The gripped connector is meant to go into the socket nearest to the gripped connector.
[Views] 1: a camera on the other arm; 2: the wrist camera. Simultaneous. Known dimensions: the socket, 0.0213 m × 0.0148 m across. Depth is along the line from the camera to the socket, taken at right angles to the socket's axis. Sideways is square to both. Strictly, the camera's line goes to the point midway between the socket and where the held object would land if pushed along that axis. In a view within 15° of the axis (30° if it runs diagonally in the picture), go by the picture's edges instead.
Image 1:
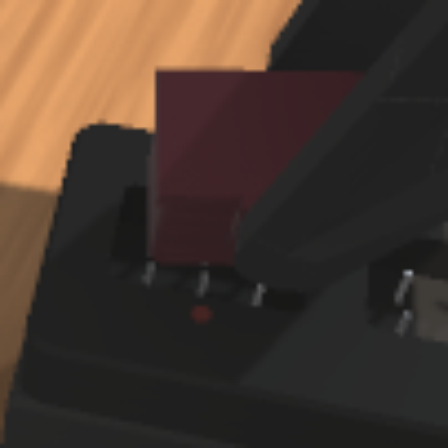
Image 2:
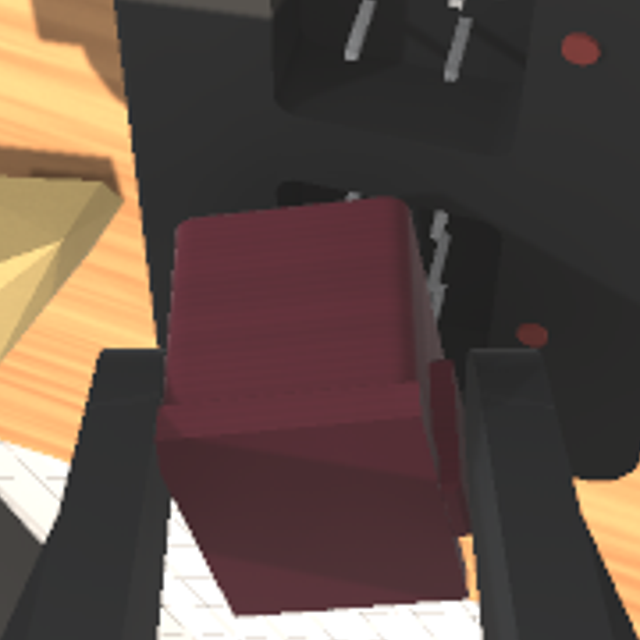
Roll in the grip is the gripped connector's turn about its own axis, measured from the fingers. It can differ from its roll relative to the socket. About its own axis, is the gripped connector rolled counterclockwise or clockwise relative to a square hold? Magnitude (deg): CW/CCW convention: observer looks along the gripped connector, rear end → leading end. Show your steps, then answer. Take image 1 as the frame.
Across its leading end, its midline runs from (148, 205) to (344, 210)
Square in the fingers, that would run from (150, 191) to (344, 225)
So it's rolled about 10° counterclockwise
Answer: 10° counterclockwise
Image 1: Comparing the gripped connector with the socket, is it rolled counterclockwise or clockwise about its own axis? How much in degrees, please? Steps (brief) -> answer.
Across its leading end, its midline runs from (148, 205) to (344, 210)
Matched to the socket, that would run from (150, 191) to (344, 225)
So it's rolled about 10° counterclockwise
Answer: 10° counterclockwise
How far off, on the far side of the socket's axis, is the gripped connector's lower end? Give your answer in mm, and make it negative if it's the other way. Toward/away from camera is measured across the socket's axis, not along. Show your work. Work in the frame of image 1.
Image 1: leading end at (246, 208), socket at (211, 246)
Image 2: leading end at (318, 300), socket at (383, 298)
Let g be the gap along the axis, d the offset away from image 1's camera, and s the offset to the right in image 1
s ≈ 2.4 mm
In image 1 it looks 5.0 mm out along the axis: 0.7 g + 0.72 d - 0.01 s = 5.0
In image 2 it looks -4.0 mm across the axis (right is positive): -1.0 d - 0.03 s = -4.0
Solving: g = 3.1 mm, d = 3.9 mm
Answer: 3.9
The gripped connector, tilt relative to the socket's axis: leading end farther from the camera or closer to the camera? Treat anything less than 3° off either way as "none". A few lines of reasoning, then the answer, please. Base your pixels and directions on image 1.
Leading end at (246, 208)
10 mm back along its center line: (262, 160)
If it were straight, that would be at (266, 141)
The difference has a component of 17.1 px closer to the camera
At about 6.56 px/mm, that's 17.1 / 6.56 = 2.6 mm
Its rear end leans asin(2.6 / 10) = 15° that way, so its leading end points farther from the camera
Answer: Farther
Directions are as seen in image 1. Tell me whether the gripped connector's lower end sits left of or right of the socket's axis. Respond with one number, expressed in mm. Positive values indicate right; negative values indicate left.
2.4
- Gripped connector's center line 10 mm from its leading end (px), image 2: (318, 442)
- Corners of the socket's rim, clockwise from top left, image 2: (275, 176), (504, 225), (479, 407), (281, 359)
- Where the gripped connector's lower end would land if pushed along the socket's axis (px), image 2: (331, 262)
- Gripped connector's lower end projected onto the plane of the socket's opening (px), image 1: (240, 227)
